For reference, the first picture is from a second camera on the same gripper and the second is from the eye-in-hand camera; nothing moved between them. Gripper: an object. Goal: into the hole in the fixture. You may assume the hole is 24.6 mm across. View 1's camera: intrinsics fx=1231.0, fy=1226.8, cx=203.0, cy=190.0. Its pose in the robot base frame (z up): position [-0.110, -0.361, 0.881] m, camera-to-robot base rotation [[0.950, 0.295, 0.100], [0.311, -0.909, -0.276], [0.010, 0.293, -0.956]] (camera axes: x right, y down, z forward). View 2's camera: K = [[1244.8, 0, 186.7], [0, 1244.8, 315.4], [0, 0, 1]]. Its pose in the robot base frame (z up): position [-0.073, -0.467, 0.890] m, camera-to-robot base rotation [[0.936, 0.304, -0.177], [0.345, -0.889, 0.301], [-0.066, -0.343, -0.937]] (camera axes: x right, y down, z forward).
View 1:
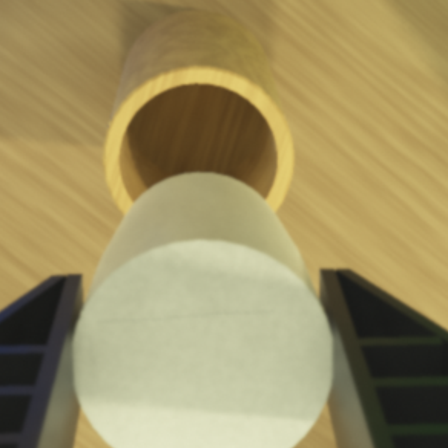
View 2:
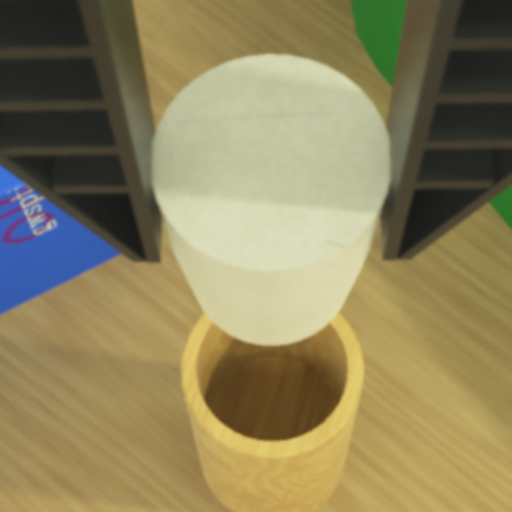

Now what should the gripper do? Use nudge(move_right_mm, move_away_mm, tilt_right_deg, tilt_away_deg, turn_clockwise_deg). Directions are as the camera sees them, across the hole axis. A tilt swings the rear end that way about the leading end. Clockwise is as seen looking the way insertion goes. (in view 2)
nudge(0.0, 0.0, 0, 0, 0)
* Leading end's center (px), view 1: [200, 253]
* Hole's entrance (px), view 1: [198, 160]
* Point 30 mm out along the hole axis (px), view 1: [199, 222]
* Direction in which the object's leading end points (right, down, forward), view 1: [-0.01, -0.29, 0.96]
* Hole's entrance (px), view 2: [271, 367]
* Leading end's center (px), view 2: [271, 270]
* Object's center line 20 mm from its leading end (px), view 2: [270, 204]
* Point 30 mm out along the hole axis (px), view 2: [271, 302]
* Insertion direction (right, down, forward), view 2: [0.07, 0.34, 0.94]
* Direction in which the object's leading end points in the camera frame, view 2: [0.07, 0.34, 0.94]
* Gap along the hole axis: 42 mm
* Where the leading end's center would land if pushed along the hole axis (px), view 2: [271, 367]
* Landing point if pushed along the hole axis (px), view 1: [198, 160]
